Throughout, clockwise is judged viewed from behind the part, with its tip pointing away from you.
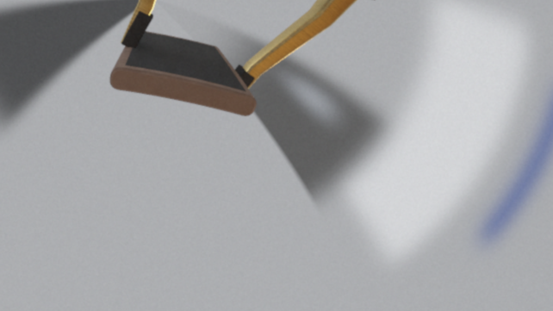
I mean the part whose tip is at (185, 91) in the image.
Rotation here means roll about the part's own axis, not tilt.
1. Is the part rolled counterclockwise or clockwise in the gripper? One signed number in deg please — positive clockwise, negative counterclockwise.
18
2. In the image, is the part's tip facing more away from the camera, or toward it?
Toward
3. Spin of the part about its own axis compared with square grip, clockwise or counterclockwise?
Clockwise
